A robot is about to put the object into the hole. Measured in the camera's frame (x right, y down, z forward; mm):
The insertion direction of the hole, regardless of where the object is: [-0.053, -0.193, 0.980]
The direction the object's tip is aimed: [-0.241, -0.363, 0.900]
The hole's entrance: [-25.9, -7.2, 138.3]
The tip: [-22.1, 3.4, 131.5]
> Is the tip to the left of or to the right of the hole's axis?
right

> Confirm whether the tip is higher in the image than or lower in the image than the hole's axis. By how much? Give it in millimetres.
lower, 9 mm

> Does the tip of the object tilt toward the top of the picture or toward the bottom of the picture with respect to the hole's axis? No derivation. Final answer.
up

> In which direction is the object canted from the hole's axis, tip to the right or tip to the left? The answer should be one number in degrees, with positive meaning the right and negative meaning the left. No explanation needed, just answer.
-11.0
